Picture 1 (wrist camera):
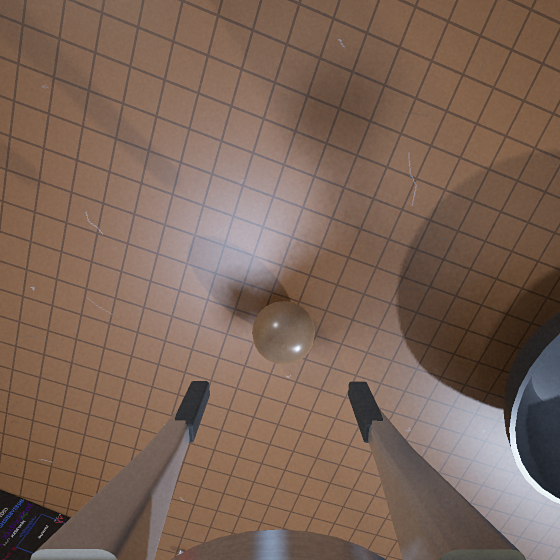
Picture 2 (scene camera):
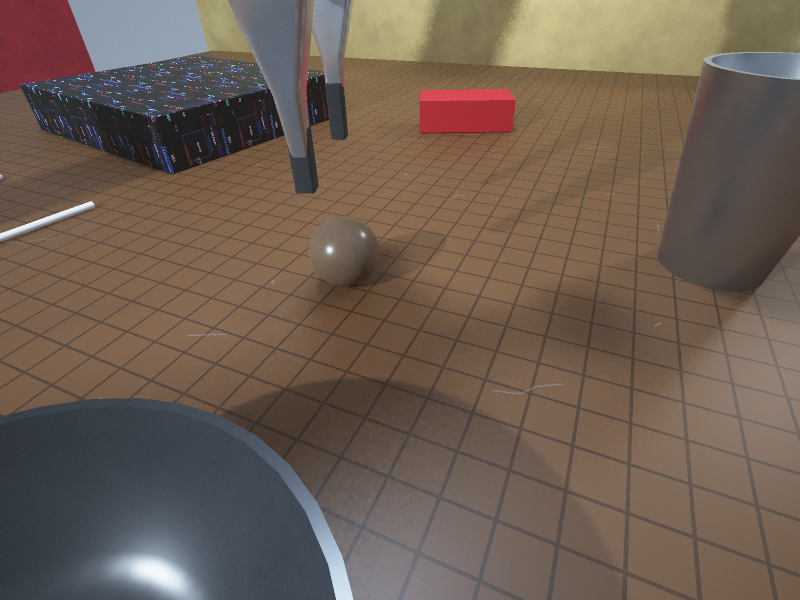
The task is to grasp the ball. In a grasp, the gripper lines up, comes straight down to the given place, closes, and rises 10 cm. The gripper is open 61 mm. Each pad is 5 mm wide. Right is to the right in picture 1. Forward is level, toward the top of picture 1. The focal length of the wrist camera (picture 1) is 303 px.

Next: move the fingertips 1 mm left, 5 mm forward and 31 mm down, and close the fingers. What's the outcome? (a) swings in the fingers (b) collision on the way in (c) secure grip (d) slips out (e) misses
d

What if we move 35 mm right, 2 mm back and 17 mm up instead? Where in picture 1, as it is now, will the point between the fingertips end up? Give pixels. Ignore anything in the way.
[370, 420]

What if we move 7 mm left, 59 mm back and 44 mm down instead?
[267, 428]

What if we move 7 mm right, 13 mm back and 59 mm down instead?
[289, 350]
